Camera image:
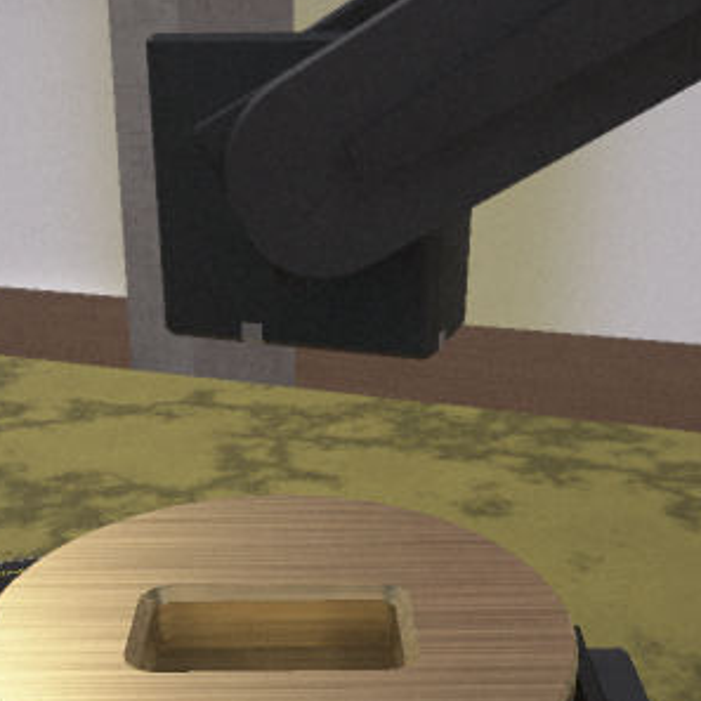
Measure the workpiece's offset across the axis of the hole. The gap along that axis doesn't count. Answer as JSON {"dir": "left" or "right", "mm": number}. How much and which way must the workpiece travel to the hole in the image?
{"dir": "left", "mm": 4.2}

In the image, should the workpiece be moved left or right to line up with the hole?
Left

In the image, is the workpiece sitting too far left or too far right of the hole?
Right
